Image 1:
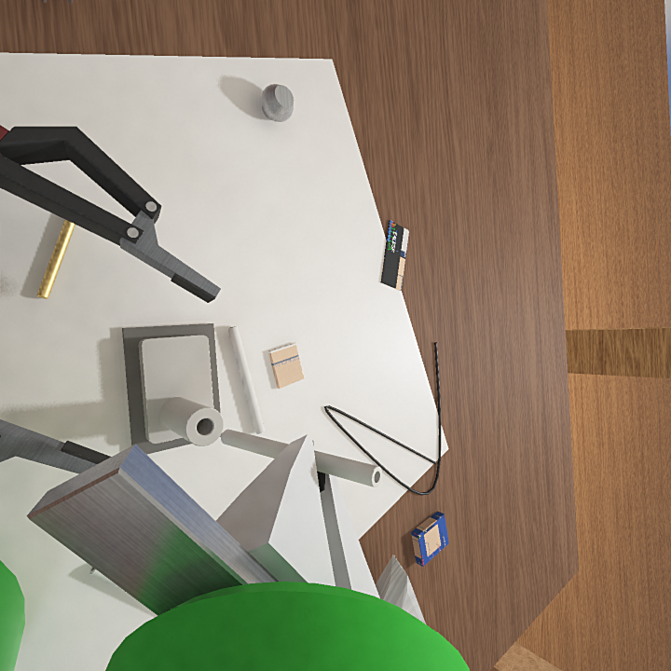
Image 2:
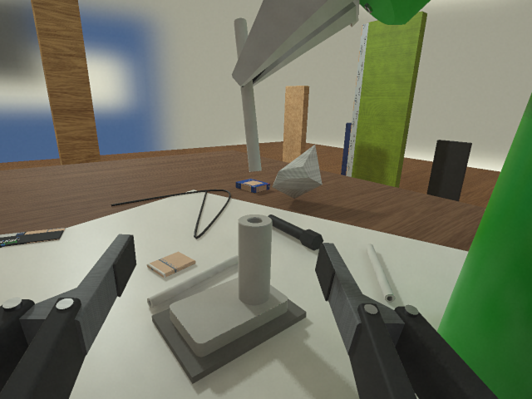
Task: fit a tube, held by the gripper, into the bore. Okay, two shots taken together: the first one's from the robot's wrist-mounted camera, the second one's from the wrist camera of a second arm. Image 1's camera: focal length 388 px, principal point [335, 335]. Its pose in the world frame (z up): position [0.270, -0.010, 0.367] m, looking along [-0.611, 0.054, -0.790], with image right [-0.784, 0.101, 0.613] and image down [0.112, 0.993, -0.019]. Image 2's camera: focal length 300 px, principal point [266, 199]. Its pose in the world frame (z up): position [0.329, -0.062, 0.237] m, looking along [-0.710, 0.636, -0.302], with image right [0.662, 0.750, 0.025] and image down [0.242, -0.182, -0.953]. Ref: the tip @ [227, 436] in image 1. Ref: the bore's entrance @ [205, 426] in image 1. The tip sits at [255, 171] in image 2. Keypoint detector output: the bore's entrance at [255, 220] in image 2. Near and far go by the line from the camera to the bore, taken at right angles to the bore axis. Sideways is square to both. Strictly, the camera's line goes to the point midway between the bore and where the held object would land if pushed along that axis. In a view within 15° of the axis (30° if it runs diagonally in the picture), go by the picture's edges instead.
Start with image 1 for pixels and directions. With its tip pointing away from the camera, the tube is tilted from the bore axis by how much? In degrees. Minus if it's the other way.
-13
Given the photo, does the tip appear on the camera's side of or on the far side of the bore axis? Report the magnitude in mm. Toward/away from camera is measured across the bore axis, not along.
Camera's side, 0.3 mm
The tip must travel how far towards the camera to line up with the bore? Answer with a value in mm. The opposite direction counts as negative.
-0.3
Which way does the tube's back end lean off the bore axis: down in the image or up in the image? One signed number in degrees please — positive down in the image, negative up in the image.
-6
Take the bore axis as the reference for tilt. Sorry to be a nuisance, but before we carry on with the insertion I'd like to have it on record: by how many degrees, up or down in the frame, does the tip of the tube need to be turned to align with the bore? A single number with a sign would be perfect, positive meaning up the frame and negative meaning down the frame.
+6°
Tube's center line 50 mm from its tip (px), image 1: [313, 459]
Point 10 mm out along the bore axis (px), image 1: [212, 430]
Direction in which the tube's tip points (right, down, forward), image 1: [-0.79, -0.01, 0.61]
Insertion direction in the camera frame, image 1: [-0.61, 0.02, 0.79]
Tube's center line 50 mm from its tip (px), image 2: [245, 75]
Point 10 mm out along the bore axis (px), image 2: [255, 203]
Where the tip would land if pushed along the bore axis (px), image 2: [254, 220]
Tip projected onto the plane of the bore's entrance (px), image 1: [205, 426]
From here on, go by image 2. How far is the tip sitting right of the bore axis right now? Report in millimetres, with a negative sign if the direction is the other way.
-0.2
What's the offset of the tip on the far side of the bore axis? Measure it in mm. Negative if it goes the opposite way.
-0.3
